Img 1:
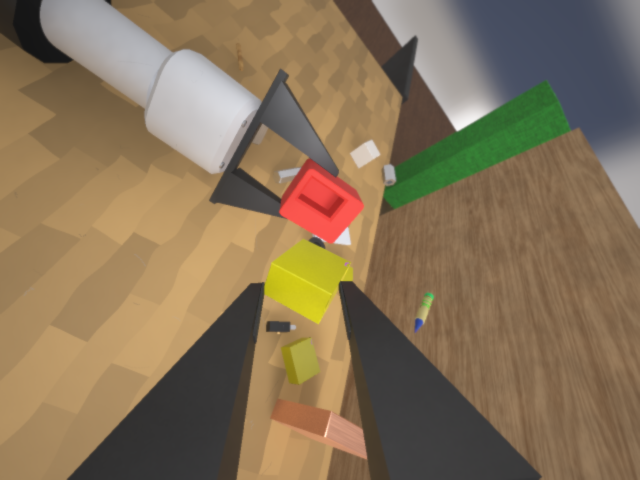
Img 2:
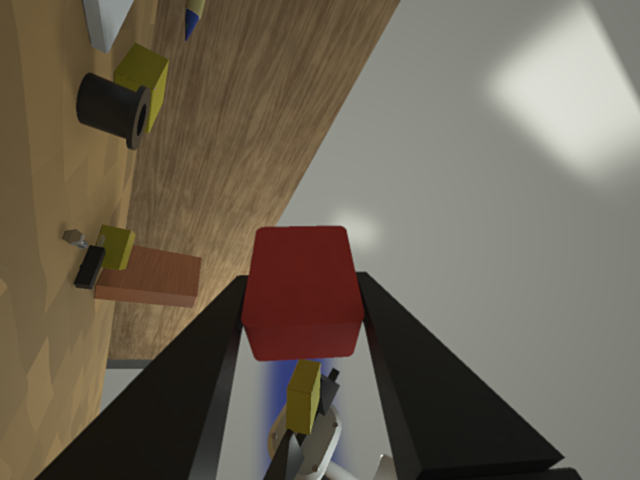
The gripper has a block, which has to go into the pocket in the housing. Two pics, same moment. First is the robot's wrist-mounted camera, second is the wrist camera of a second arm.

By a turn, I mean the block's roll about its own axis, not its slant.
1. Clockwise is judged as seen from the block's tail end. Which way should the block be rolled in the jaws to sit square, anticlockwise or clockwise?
Anticlockwise
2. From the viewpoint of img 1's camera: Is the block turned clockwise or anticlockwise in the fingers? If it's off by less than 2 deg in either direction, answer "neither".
Clockwise
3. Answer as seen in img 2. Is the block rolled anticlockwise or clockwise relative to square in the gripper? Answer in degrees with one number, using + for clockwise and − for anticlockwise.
-20
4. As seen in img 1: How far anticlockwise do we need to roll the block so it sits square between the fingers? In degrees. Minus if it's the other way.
20
